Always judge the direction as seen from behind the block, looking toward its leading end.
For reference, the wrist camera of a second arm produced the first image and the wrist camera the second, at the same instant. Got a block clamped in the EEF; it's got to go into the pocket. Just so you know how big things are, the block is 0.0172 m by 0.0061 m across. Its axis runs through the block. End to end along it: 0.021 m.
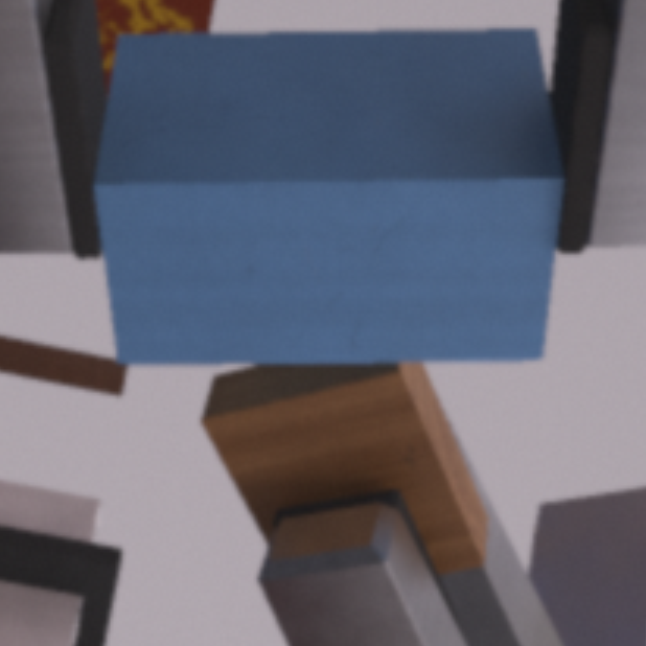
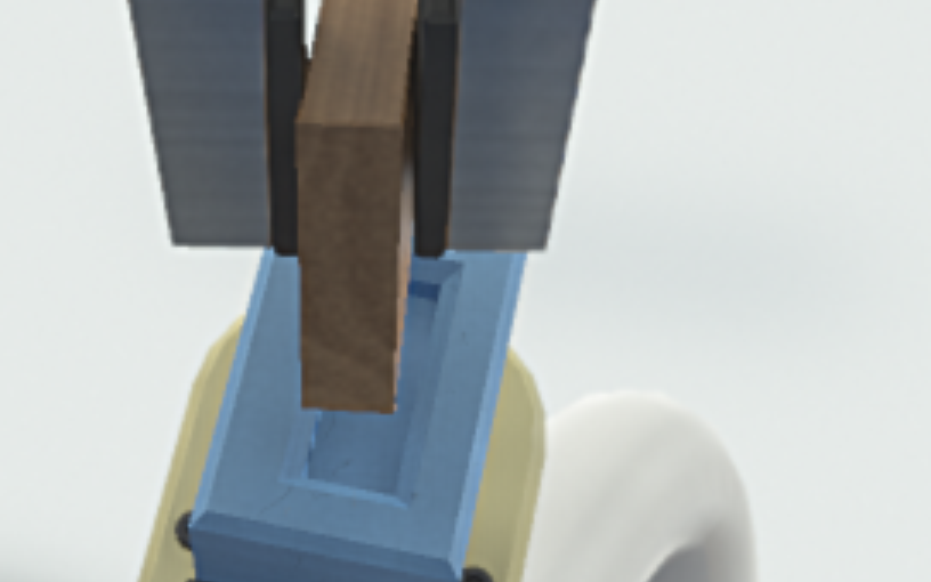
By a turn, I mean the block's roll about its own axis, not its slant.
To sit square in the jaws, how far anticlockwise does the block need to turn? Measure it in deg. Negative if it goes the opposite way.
4

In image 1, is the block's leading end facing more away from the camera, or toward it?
Toward

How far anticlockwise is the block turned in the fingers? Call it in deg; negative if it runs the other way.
-4
